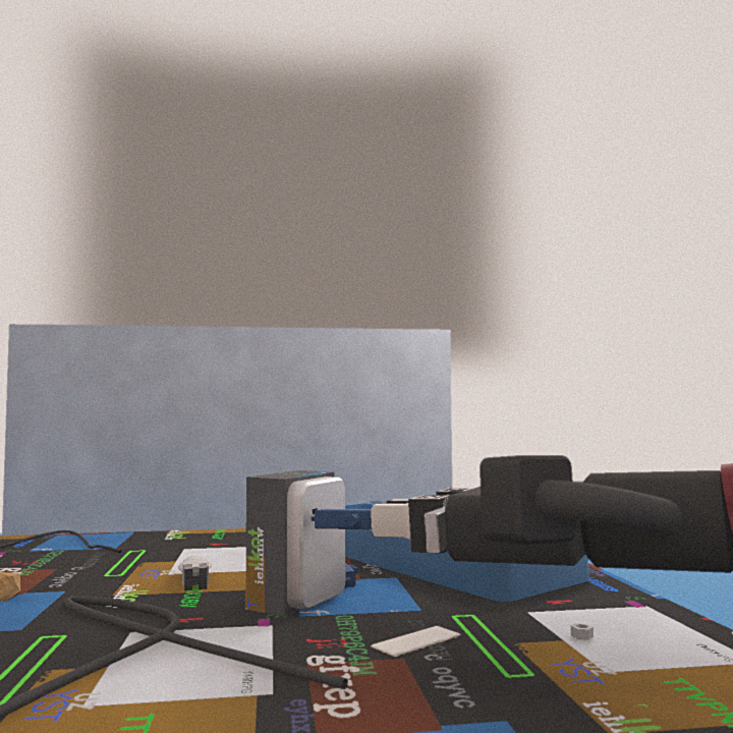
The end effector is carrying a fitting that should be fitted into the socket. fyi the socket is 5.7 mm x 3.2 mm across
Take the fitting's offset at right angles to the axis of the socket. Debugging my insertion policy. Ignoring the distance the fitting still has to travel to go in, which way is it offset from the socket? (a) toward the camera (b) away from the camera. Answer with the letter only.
a
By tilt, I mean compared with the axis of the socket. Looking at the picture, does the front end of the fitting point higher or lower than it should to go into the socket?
lower
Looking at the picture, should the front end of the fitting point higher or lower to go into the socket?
higher
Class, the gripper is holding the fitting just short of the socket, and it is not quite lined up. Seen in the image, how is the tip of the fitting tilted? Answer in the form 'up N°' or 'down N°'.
down 3.7°
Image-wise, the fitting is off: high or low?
Low
